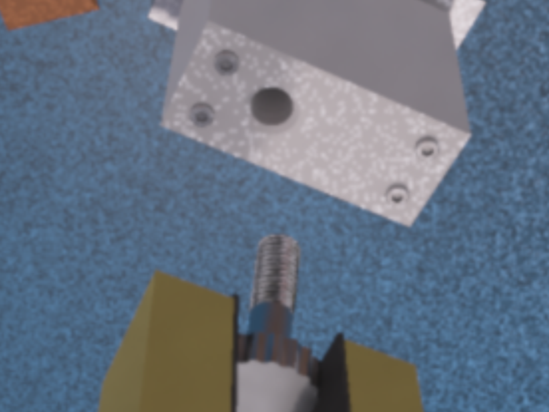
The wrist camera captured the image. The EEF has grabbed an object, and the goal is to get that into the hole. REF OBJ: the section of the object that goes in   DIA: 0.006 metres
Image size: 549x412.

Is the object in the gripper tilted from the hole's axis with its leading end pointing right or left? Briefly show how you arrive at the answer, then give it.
Leading end at (279, 247)
20 mm back along its center line: (265, 363)
If it were straight, that would be at (276, 343)
The difference has a component of 9.3 px left
At about 7.92 px/mm, that's 9.3 / 7.92 = 1.2 mm
Its back end leans asin(1.2 / 20) = 3° that way, so its leading end points right
=> Right
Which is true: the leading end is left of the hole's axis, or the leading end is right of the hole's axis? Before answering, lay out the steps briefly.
Leading end at (279, 247), hole at (271, 109)
Gap along the axis ≈ 45.0 mm
Pushed straight in, it lands at (285, 81)
Its miss has a component of 12.4 px right
Scale that way ≈ 6.04 px/mm
Offset = 12.4 / 6.04 = 2.1 mm
=> Right
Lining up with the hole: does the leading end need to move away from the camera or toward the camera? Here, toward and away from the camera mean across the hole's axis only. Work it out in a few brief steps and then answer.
Leading end at (279, 247), hole at (271, 109)
Gap along the axis ≈ 45.0 mm
Pushed straight in, it lands at (285, 81)
Its miss has a component of 28.9 px toward the camera
Scale that way ≈ 5.41 px/mm
Offset = 28.9 / 5.41 = 5.3 mm
=> Away
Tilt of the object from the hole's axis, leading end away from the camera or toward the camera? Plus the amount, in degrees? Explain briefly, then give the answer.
If it were straight, the object would be seen about 37° from end-on
It's seen about 48° from end-on
Its back end leans 48 - 37 = 11° away from the camera, so its leading end points toward the camera
=> Toward, 11°
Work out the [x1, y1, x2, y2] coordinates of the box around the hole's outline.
[249, 90, 293, 129]
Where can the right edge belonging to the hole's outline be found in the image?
(293, 110)
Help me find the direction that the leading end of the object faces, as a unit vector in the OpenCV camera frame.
[0.10, -0.81, 0.57]
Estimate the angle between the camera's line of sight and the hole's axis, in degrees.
30°
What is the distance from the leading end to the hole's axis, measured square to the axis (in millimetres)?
5.7 mm
